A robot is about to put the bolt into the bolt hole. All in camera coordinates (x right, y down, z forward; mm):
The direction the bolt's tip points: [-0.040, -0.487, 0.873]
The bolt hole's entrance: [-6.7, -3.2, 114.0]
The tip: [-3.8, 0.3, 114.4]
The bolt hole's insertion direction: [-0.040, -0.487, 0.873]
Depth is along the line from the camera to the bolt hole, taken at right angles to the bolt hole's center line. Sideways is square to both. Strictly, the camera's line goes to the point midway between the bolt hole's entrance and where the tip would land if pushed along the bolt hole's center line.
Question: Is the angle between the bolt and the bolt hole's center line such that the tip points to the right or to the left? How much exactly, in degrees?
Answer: 0.0°

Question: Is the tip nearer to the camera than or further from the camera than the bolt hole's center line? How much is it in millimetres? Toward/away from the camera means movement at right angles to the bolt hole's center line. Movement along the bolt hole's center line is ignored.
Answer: further, 3.2 mm

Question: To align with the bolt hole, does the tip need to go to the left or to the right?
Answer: left
